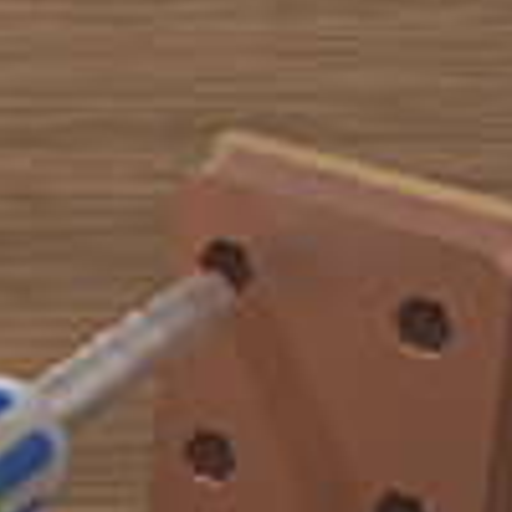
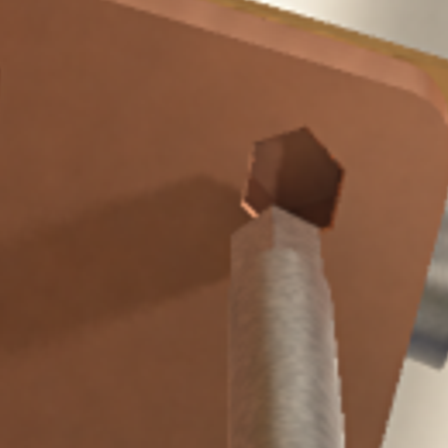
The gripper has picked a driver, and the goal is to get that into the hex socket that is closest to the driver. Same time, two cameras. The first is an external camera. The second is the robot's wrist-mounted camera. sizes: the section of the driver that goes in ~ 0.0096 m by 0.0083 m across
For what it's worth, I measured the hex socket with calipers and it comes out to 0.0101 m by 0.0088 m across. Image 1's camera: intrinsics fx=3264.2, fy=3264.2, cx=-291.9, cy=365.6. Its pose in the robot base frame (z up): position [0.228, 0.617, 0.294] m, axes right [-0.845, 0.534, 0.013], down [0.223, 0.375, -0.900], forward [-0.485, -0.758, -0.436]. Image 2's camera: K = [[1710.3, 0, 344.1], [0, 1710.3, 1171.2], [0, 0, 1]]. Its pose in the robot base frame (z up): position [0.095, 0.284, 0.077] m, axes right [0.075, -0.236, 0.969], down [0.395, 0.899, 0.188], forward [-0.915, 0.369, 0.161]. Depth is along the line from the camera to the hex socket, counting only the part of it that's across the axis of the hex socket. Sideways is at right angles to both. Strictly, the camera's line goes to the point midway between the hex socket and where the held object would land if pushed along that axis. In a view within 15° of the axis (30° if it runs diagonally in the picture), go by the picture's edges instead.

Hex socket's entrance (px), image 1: (225, 268)
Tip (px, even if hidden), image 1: (210, 298)
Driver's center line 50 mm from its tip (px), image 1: (78, 391)
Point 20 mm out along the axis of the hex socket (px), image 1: (162, 308)
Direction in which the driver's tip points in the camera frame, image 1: [0.51, -0.29, 0.81]
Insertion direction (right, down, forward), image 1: [0.61, -0.34, 0.72]
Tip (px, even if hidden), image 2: (276, 256)
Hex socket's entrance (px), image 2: (293, 187)
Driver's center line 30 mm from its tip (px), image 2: (284, 411)
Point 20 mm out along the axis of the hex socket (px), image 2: (286, 244)
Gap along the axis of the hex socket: 10.9 mm
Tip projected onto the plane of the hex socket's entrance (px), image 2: (281, 224)
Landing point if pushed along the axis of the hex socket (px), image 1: (245, 276)

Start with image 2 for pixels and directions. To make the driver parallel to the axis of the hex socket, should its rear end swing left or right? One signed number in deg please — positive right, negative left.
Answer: -3.3

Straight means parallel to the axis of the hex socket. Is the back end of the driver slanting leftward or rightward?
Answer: It slants rightward.

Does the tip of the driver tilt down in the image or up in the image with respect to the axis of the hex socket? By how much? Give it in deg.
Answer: Up, 7.9°

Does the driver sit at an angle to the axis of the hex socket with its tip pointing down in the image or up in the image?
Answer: Up

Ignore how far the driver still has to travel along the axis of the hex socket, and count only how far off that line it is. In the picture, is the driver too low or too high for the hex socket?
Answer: It's too low in the picture.

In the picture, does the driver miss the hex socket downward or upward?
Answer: It misses downward in the picture.

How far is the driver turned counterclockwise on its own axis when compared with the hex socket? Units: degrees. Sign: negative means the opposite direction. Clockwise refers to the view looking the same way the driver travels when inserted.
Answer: 17.8
